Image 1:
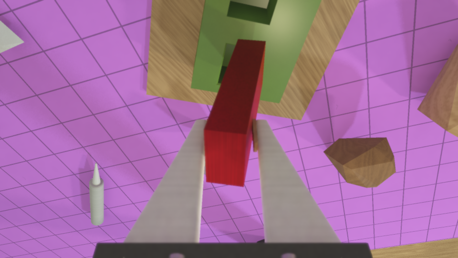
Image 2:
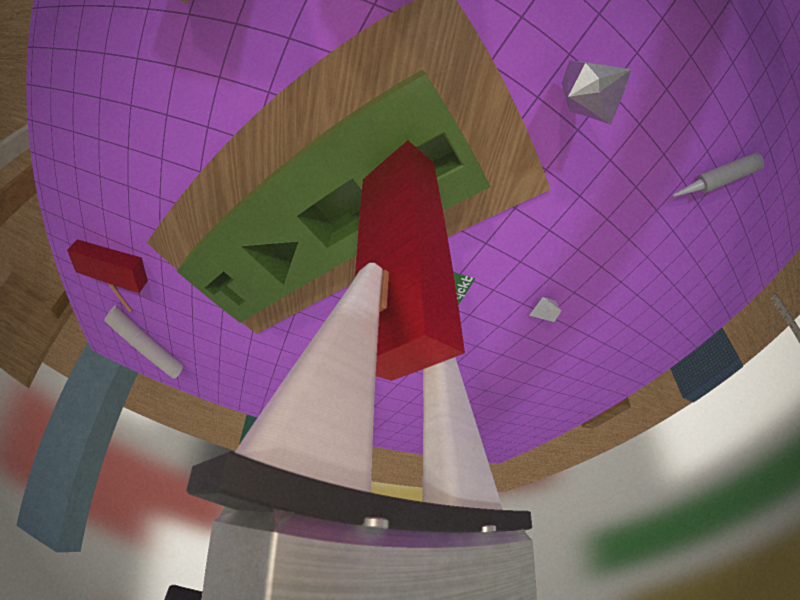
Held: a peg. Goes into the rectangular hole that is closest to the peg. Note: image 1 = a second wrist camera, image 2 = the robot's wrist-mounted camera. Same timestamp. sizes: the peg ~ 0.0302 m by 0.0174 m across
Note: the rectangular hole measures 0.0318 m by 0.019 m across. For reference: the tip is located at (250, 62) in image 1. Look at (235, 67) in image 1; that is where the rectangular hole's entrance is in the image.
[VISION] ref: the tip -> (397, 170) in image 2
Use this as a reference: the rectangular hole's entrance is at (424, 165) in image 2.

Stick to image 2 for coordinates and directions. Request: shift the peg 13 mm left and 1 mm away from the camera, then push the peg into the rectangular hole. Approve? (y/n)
No. That move goes the wrong way. Tilt the peg's tail end 11° towards the camera, pivoting on its tip. Twist it 12° clockwise, as seen from its tail end. Shift the peg 13 mm right and 1 mm away from the camera. Then push it straight in.
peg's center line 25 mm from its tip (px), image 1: (245, 81)
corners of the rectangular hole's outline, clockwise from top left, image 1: (226, 44), (255, 50), (243, 88), (217, 83)
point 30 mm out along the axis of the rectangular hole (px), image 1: (236, 94)
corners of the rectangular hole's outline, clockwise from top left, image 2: (387, 165), (443, 134), (462, 165), (407, 194)
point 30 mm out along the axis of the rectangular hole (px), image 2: (428, 191)
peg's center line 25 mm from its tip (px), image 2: (399, 203)
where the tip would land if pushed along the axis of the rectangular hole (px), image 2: (398, 164)
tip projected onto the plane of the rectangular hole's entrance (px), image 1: (250, 55)
